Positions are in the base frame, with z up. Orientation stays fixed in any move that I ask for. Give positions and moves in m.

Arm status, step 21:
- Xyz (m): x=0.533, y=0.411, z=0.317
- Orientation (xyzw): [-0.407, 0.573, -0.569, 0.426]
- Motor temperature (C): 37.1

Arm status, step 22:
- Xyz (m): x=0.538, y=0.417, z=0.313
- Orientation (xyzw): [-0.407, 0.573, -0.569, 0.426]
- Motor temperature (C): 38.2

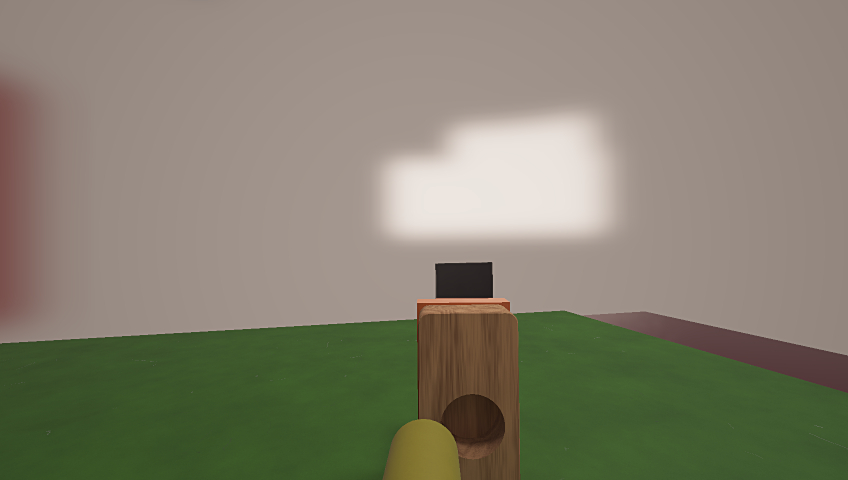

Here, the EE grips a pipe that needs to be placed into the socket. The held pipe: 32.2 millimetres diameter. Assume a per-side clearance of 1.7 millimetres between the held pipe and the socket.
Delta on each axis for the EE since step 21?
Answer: x=0.005, y=0.006, z=-0.004

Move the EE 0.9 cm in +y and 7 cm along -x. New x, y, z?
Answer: x=0.468, y=0.426, z=0.313
